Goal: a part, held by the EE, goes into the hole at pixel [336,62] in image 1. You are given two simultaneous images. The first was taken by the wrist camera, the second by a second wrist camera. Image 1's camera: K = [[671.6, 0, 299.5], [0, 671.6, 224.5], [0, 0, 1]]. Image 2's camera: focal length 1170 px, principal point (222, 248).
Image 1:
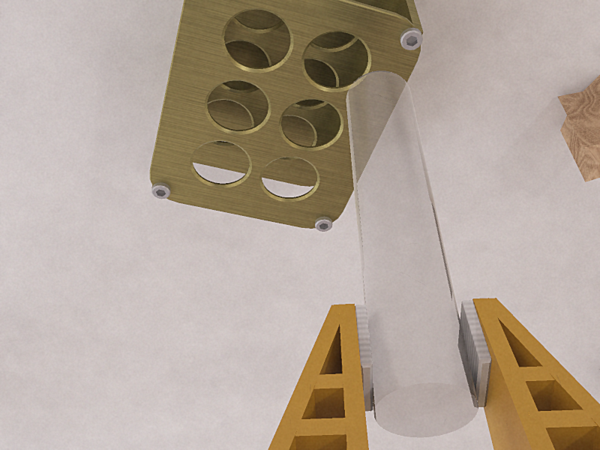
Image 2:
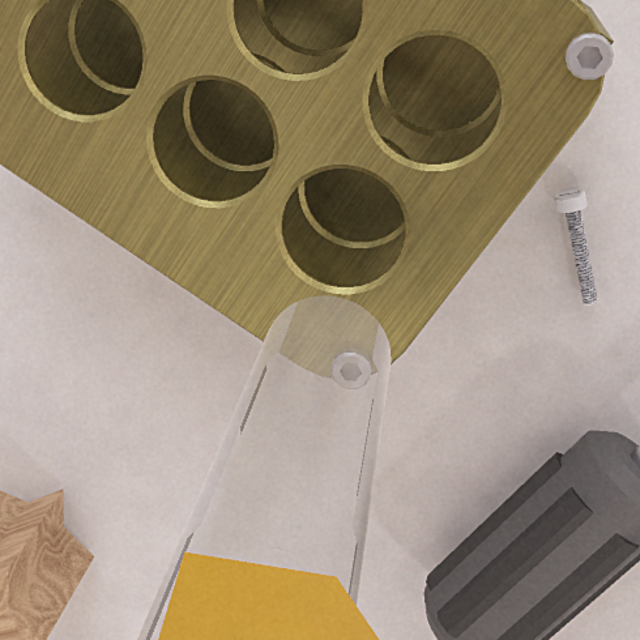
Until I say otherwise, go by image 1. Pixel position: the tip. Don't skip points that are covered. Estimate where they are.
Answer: (378, 97)
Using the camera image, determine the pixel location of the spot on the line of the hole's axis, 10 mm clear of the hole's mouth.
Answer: (338, 80)
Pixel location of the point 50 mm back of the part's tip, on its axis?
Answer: (396, 218)
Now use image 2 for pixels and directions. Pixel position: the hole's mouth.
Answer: (342, 230)
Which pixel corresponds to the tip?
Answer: (327, 353)
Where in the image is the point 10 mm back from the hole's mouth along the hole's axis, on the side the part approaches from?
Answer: (334, 249)
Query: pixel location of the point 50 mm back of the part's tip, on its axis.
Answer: (277, 532)
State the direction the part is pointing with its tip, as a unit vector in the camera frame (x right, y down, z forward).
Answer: [0.19, -0.29, 0.94]
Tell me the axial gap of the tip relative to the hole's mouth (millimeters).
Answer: 24.9 mm
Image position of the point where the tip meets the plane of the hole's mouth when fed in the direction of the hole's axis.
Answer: (347, 294)
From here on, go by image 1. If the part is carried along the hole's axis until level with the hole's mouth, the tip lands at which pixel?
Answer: (369, 50)
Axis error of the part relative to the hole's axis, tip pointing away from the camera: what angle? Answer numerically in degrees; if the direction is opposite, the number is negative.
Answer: 1
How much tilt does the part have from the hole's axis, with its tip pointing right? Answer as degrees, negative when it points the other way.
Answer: 1
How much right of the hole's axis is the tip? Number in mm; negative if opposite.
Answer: 10.8
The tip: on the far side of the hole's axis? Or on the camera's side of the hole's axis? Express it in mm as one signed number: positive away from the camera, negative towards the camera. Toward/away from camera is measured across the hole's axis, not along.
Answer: -2.0
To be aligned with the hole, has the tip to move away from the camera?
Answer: Yes
